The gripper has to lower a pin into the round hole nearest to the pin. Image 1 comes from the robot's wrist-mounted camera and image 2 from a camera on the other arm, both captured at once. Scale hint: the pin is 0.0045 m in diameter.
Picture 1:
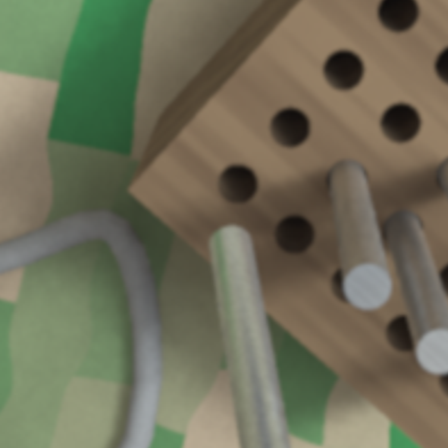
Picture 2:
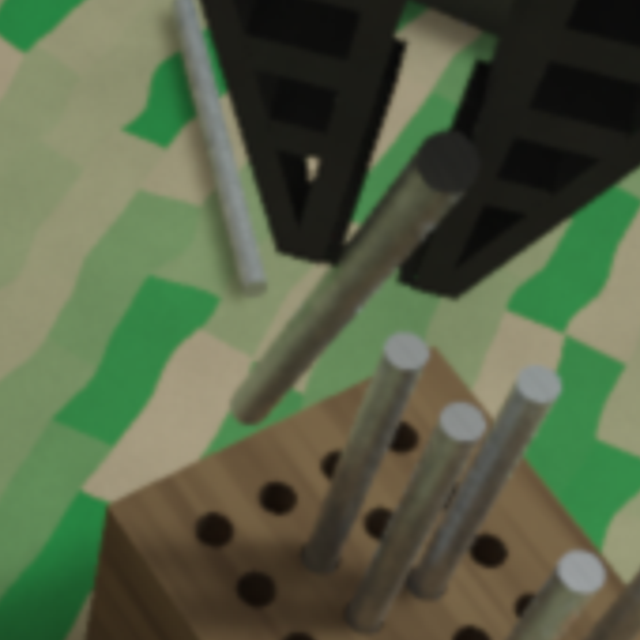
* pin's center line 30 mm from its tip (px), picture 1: (264, 444)
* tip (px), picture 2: (249, 405)
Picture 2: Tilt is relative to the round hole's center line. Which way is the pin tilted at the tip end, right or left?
Left
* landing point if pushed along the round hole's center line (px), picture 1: (237, 182)
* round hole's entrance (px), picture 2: (214, 529)
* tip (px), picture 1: (230, 243)
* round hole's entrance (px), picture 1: (237, 183)
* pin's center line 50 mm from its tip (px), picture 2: (381, 244)
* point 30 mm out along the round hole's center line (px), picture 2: (255, 386)
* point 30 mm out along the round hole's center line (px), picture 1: (229, 256)
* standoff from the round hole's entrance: 0.0262 m
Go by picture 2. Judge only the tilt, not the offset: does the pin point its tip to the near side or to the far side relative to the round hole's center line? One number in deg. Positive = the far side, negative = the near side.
19
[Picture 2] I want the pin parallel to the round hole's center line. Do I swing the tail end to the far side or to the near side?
far side
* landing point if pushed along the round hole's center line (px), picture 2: (214, 528)
